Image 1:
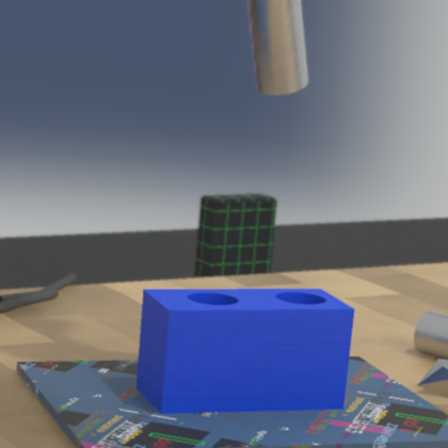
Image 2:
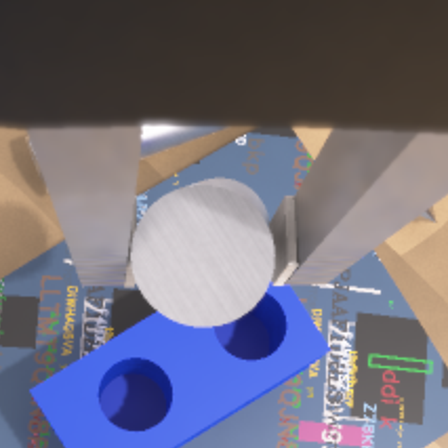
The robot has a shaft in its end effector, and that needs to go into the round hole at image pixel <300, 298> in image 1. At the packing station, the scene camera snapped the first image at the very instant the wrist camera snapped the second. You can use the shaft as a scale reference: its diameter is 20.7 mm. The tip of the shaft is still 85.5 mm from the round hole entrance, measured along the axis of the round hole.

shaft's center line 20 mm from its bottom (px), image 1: (277, 37)
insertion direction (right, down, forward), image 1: [-0.05, 0.96, 0.29]
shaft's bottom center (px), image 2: (220, 226)
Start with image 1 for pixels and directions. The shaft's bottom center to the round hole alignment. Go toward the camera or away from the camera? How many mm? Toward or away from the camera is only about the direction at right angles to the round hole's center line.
8 mm toward
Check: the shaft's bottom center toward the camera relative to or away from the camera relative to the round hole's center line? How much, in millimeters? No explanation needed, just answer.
8 mm away
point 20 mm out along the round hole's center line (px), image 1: (305, 250)
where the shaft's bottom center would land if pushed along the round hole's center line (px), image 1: (262, 290)
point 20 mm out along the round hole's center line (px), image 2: (259, 311)
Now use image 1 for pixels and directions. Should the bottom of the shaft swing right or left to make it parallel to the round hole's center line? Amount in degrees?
10° left
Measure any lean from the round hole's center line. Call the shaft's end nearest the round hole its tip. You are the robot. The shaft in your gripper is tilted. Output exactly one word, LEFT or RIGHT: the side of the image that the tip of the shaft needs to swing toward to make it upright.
LEFT
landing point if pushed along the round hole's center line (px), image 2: (190, 304)
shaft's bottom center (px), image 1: (282, 84)
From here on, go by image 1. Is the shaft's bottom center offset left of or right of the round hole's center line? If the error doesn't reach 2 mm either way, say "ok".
left
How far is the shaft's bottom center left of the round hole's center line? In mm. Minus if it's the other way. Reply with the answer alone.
16
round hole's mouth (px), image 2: (250, 324)
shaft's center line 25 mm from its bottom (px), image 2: (215, 234)
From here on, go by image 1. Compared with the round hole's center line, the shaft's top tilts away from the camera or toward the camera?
toward
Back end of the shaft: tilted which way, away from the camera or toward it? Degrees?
Toward the camera, 17°
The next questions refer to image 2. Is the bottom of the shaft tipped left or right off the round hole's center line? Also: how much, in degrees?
8° right
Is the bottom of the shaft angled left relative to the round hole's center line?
no
